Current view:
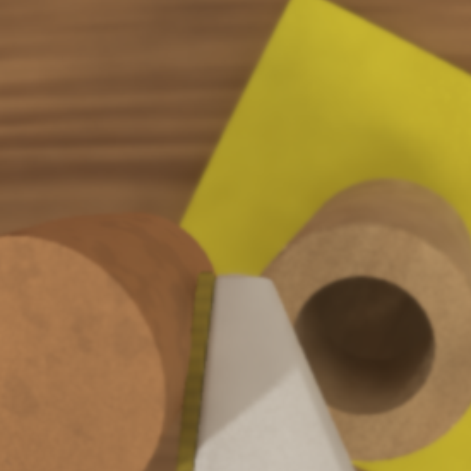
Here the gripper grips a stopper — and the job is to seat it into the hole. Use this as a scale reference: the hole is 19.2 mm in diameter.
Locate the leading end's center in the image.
x=138, y=296
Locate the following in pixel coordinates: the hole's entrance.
x=362, y=347
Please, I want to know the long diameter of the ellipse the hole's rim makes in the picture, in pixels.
145
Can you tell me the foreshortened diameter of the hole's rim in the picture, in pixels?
138
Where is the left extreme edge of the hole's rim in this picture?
x=290, y=346
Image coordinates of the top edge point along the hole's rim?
x=361, y=275
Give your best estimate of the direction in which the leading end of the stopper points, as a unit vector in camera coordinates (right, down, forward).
[0.02, -0.22, 0.97]
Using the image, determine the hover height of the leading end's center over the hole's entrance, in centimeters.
3.90
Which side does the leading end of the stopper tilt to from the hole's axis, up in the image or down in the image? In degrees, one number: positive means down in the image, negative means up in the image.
0
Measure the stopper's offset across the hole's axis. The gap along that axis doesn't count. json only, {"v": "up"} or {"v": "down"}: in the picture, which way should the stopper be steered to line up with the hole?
{"v": "down"}
